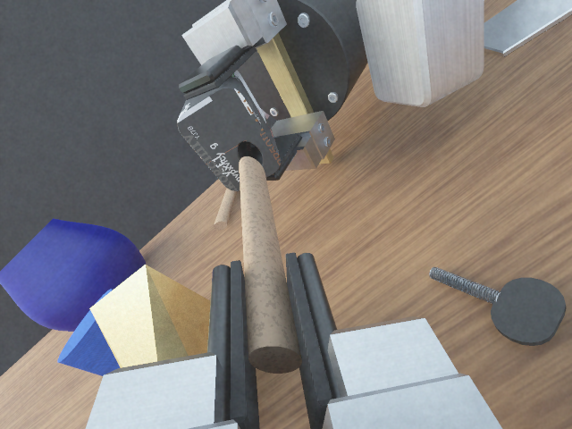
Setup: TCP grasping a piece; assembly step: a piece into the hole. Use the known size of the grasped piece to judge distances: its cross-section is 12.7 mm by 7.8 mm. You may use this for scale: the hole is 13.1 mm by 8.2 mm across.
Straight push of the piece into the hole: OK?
Yes. It's lined up and straight, so guide it straight in.
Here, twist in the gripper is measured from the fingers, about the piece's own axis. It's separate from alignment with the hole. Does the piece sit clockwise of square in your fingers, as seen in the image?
No
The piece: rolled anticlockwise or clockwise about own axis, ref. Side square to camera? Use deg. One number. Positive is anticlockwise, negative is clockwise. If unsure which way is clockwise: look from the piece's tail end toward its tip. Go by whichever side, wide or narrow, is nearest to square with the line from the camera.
25.8
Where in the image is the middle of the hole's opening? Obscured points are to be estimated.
(250, 156)
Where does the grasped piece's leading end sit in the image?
(252, 171)
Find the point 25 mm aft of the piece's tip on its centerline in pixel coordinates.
(258, 214)
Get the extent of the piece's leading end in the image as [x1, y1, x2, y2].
[238, 156, 265, 184]
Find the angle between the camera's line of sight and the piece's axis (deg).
29.7°
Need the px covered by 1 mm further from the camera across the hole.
2.3
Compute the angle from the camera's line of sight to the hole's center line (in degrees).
26.7°
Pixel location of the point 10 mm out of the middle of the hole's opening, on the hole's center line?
(252, 168)
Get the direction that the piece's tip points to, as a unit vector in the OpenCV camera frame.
[-0.16, -0.62, 0.76]
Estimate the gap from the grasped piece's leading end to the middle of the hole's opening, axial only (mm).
11.7 mm
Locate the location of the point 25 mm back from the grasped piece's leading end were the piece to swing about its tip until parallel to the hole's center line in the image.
(258, 214)
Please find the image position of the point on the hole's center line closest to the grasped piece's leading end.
(252, 171)
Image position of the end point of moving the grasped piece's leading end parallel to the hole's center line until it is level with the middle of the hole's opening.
(250, 156)
